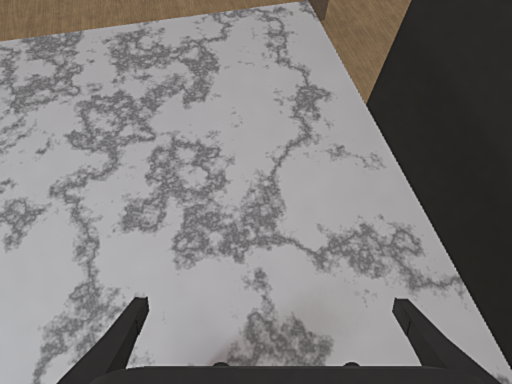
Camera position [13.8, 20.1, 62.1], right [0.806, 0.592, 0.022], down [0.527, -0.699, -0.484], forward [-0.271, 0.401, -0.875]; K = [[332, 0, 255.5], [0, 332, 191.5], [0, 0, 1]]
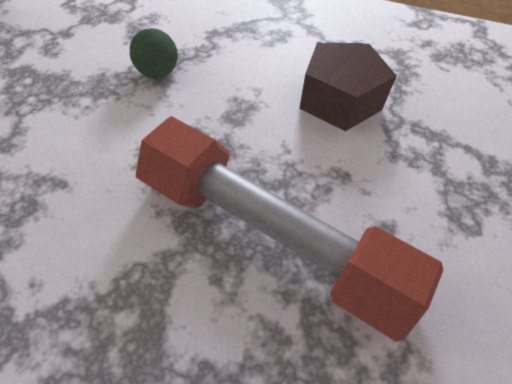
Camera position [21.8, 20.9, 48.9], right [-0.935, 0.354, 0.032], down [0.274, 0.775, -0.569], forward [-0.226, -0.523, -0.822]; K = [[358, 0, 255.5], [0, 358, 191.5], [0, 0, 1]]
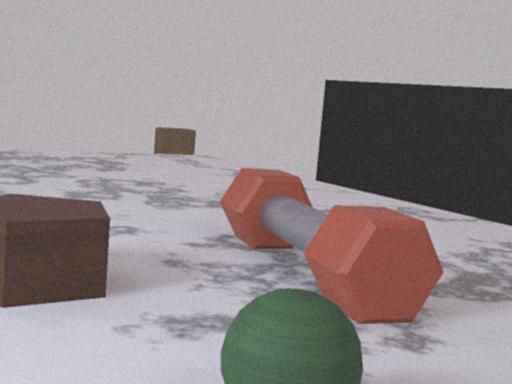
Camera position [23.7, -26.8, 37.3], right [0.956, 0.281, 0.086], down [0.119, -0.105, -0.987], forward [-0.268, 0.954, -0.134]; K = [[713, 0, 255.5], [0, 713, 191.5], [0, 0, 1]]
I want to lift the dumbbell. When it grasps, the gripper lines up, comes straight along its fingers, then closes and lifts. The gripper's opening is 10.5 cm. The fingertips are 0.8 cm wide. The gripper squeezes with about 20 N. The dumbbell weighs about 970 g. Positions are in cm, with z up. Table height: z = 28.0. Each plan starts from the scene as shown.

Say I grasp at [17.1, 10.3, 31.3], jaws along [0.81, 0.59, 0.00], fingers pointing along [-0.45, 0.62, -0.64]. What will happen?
It slips out of the fingers as they lift.

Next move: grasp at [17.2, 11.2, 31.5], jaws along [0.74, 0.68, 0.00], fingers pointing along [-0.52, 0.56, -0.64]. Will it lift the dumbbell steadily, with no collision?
No
